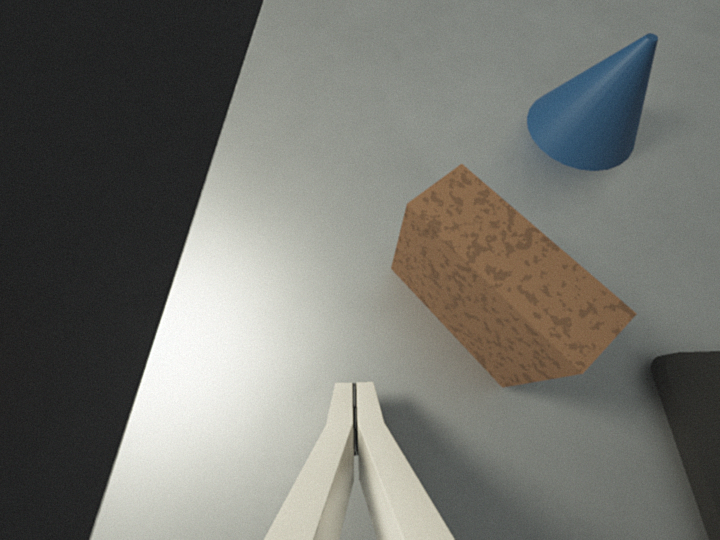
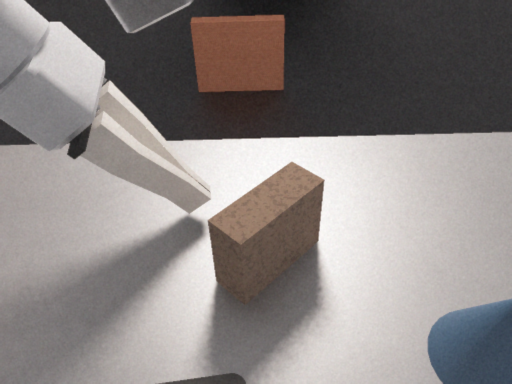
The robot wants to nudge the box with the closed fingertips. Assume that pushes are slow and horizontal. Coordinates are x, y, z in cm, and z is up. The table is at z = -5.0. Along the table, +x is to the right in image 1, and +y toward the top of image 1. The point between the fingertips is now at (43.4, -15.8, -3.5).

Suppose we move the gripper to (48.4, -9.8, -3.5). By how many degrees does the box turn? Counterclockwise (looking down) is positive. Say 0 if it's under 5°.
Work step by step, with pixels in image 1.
The push goes from (355, 407) to (456, 276).
In image 1, it goes mostly up.
The center of mass is at (483, 285). Projected to the push's height, it's at (472, 297).
The push's line passes left of the center of mass.
Pushing up, left of the center of mass, turns it clockwise.
Answer: -20
